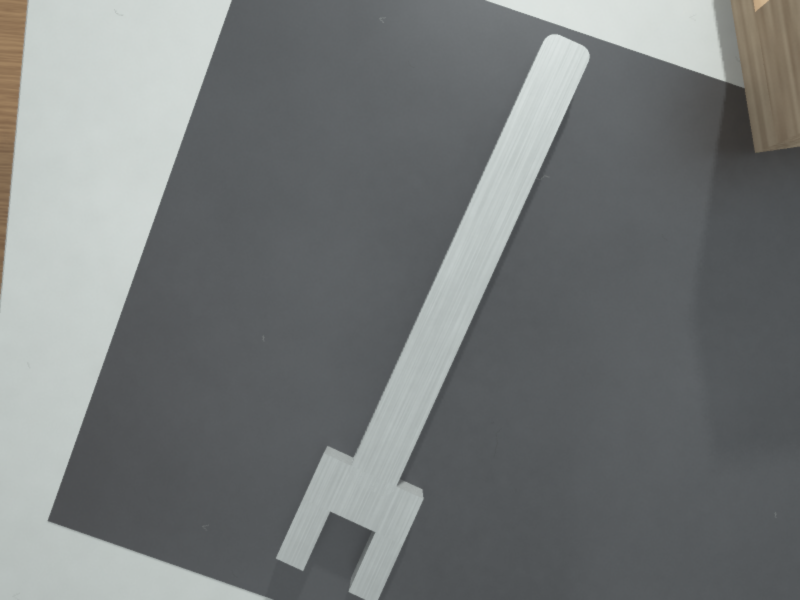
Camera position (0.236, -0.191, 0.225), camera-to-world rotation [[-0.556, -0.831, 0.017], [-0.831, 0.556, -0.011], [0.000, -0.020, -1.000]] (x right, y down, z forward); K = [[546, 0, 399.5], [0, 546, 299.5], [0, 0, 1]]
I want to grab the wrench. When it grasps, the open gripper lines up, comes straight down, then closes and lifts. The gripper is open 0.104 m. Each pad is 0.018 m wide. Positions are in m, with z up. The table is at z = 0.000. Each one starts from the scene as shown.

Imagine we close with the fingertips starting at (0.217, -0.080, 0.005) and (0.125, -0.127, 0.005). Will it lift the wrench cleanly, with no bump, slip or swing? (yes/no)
no

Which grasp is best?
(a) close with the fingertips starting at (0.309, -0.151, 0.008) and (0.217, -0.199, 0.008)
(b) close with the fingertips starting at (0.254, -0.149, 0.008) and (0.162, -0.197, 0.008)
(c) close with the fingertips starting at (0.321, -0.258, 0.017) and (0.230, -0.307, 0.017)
(b)

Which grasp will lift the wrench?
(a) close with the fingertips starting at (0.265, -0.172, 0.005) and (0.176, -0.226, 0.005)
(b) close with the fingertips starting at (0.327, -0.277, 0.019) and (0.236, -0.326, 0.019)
(a)

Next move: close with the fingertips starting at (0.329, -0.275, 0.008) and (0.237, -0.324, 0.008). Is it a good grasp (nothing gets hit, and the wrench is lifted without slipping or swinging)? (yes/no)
no

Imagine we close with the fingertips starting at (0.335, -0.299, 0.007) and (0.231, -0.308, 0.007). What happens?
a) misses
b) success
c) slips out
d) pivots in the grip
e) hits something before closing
d
